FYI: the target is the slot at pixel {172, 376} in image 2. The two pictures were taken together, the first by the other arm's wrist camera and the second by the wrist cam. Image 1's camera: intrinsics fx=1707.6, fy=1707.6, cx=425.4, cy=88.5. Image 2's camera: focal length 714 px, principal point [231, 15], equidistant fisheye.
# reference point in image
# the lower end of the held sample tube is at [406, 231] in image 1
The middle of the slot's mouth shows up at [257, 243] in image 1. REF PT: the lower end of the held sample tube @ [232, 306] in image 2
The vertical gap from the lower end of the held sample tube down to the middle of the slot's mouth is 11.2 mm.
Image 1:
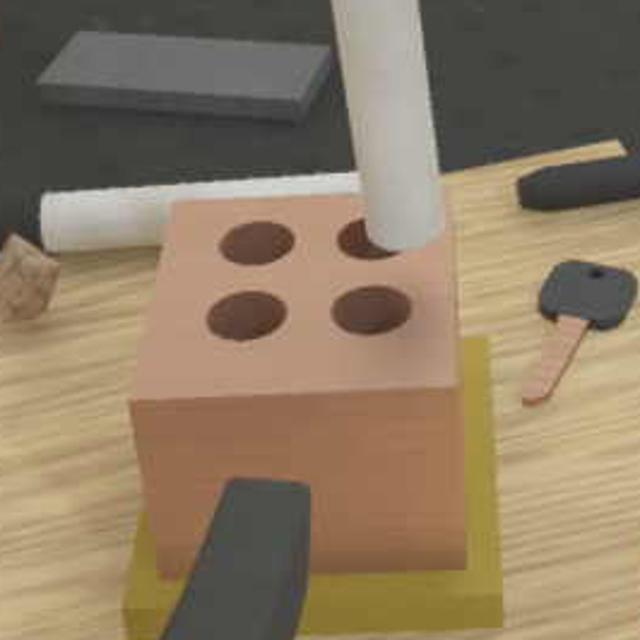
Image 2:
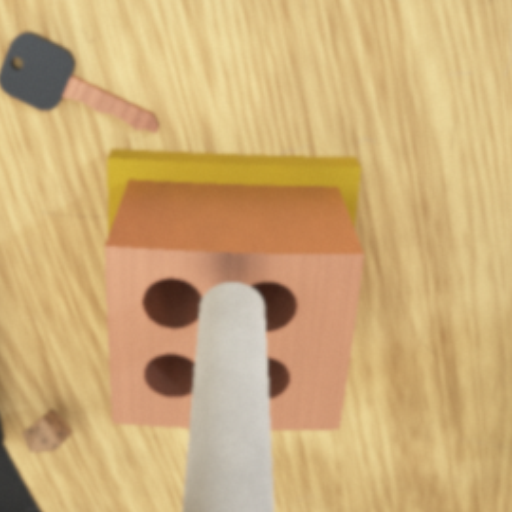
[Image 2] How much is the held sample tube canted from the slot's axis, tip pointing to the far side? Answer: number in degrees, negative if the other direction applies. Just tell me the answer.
-3

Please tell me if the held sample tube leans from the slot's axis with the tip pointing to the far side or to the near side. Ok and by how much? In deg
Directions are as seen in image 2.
3° to the near side

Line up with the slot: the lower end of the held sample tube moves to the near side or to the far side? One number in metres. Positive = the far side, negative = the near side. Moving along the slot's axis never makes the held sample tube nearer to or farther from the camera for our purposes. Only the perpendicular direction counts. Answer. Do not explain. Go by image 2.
0.031

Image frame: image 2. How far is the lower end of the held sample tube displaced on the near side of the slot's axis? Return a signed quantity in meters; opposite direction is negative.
0.031

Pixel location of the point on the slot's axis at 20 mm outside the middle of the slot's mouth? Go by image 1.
[246, 158]

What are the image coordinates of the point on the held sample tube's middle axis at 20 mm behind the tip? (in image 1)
[394, 140]

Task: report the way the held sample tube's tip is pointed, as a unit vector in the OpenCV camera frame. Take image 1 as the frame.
[0.11, 0.87, 0.49]

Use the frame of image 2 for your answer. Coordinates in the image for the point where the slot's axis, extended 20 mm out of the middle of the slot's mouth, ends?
[167, 424]

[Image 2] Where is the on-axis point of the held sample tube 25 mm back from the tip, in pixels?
[230, 374]

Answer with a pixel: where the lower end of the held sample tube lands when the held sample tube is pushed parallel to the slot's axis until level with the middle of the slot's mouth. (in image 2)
[232, 282]

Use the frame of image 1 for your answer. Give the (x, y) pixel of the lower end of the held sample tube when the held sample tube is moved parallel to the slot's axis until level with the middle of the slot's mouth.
[410, 279]
